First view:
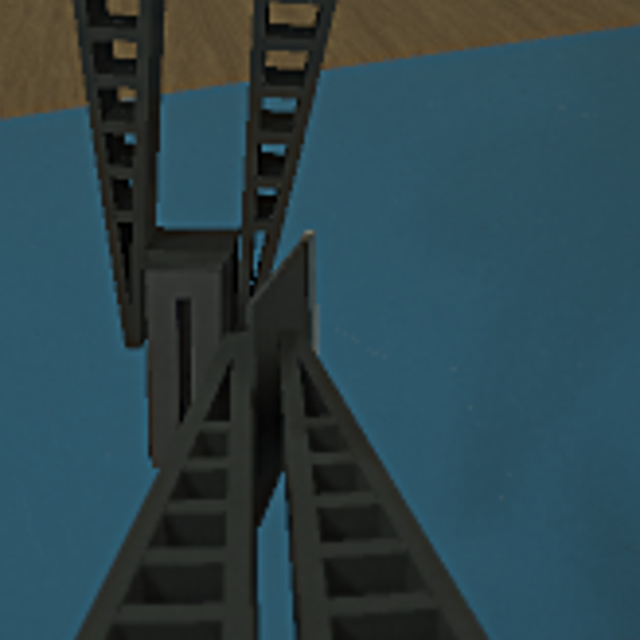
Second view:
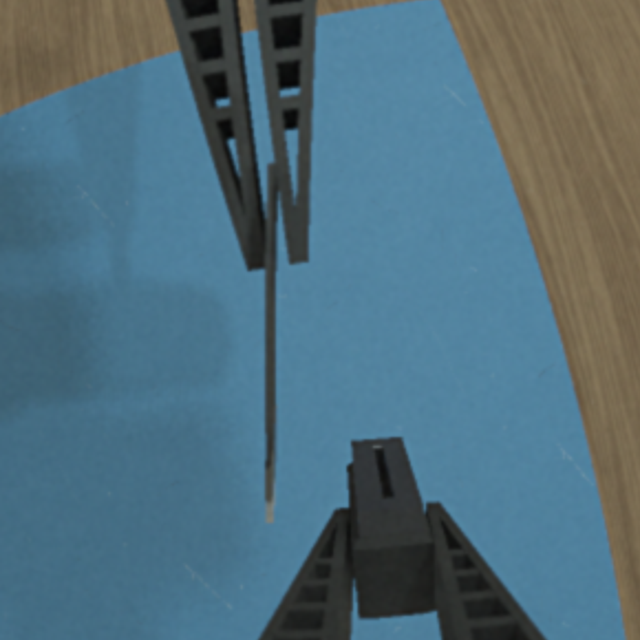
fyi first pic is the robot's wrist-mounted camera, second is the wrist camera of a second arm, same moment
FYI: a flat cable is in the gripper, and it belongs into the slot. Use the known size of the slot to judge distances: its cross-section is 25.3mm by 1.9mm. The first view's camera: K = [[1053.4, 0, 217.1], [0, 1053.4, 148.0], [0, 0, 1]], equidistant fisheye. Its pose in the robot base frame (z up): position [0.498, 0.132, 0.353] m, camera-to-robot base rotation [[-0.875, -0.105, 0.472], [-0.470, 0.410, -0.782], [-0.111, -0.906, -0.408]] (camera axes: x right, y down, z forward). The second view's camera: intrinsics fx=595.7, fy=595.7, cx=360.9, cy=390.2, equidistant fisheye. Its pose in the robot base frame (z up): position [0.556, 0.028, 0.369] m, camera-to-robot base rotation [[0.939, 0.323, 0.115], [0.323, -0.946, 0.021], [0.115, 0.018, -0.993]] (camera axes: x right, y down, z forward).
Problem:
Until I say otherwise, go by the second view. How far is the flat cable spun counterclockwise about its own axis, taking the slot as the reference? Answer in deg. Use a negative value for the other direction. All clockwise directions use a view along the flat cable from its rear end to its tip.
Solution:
+3
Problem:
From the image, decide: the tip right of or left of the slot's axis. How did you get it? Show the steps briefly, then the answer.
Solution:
Tip at (271, 483), slot at (382, 469)
Gap along the axis ≈ 4.9 mm
Pushed straight in, it lands at (275, 508)
Its miss has a component of 110.6 px left
Scale that way ≈ 5.24 px/mm
Offset = 110.6 / 5.24 = 21.1 mm
So: left
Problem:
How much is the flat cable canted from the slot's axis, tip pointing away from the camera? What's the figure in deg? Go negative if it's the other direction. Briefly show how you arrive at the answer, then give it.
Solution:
If it were straight, the flat cable would be seen about 66° from end-on
It's seen about 59° from end-on
Its rear end leans 66 - 59 = 7° closer to the camera, so its tip points farther from the camera
So: +7
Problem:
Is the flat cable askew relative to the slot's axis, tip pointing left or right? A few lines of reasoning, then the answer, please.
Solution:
Tip at (271, 483)
50 mm back along its center line: (273, 192)
If it were straight, that would be at (239, 194)
The difference has a component of 36.7 px right
At about 6.42 px/mm, that's 36.7 / 6.42 = 5.7 mm
Its rear end leans asin(5.7 / 50) = 7° that way, so its tip points left
So: left
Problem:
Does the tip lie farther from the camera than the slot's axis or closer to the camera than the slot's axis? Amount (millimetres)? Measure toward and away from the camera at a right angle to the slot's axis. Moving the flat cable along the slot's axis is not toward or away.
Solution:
closer, 12.6 mm
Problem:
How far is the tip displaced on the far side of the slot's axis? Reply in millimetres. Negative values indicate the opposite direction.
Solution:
-12.6
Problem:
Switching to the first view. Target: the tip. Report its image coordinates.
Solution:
(313, 308)
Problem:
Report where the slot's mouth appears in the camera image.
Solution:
(184, 374)
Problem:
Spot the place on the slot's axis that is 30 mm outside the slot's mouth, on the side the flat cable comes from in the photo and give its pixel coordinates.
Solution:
(160, 455)
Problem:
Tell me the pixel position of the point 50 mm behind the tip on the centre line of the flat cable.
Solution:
(260, 406)
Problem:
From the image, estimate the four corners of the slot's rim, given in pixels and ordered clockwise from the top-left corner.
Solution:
(178, 300), (189, 301), (191, 443), (180, 443)
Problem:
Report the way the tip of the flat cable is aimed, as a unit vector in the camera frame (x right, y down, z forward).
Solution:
[0.20, -0.06, 0.98]
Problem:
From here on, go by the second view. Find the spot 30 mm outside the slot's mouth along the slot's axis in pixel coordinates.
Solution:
(372, 321)
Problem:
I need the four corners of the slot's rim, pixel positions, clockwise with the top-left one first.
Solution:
(373, 446), (382, 446), (393, 496), (383, 497)
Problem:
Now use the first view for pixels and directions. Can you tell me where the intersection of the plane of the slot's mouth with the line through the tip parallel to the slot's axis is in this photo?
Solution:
(313, 298)
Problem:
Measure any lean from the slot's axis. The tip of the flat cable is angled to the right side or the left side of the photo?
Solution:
It is angled to the right side.
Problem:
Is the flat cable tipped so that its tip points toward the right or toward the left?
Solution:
Its tip points toward the right.
